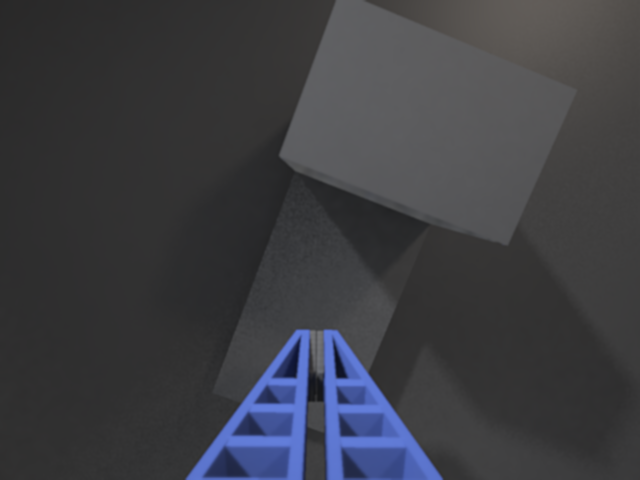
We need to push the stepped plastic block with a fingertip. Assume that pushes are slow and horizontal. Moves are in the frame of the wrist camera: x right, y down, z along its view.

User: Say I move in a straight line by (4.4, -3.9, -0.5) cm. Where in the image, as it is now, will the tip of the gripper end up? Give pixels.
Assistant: (484, 199)

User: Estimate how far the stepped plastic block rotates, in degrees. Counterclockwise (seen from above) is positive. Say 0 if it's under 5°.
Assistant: 18

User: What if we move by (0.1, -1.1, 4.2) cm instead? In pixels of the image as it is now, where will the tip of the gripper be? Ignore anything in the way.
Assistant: (321, 287)

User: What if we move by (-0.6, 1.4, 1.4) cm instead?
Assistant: (298, 376)

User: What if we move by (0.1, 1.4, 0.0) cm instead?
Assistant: (320, 393)

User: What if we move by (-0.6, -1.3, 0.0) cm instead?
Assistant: (296, 297)

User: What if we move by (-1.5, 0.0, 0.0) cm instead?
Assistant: (262, 343)

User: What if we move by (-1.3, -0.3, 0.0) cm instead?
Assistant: (268, 332)

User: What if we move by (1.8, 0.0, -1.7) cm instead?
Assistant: (396, 364)
